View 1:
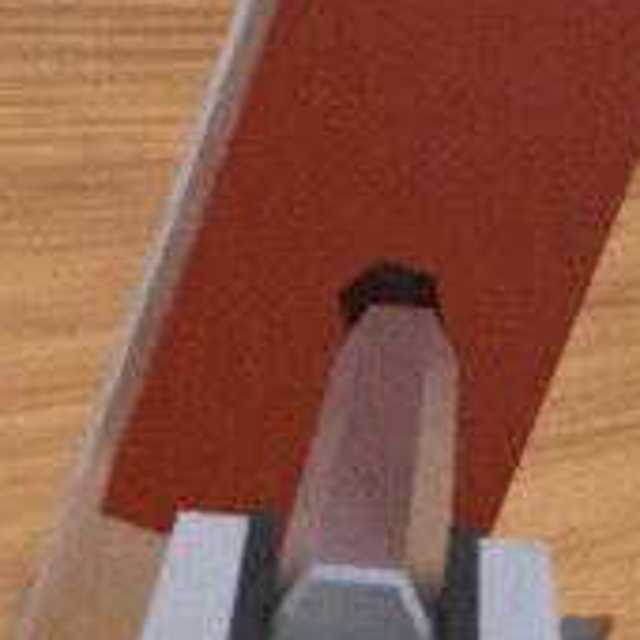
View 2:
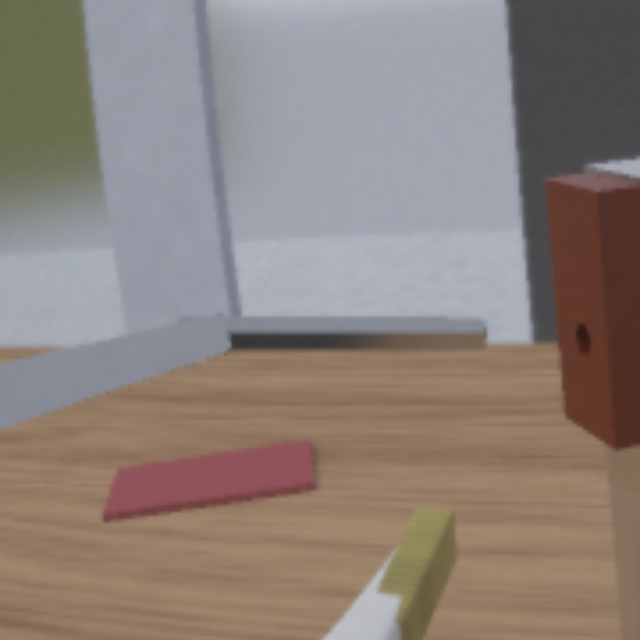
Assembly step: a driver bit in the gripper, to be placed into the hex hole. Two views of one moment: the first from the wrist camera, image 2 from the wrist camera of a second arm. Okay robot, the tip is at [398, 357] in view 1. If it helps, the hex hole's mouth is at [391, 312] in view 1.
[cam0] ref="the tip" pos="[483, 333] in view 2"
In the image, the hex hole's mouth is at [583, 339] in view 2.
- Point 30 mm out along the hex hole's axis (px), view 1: [388, 453]
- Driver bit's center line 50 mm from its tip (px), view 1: [371, 519]
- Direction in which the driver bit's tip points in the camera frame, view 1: [0.04, -0.06, 1.00]
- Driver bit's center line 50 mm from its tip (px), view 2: [284, 333]
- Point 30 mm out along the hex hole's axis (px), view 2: [474, 361]
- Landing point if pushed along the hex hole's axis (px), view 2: [579, 315]
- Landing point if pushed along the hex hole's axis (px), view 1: [399, 242]

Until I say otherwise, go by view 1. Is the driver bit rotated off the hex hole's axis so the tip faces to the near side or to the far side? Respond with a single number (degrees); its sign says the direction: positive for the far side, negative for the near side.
+10.6

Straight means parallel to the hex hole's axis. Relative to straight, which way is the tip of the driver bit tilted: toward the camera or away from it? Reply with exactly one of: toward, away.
away

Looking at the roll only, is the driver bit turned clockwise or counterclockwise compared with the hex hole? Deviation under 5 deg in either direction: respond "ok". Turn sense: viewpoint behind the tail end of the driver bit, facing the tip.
Counterclockwise

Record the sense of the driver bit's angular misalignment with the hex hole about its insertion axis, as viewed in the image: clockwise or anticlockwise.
anticlockwise

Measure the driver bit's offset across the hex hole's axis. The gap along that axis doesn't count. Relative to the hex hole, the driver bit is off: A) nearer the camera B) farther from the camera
A

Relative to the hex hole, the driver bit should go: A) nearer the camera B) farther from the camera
B

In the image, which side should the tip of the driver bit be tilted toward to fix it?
Left

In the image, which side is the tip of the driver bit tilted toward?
Right

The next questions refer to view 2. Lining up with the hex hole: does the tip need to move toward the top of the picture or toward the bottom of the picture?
Down
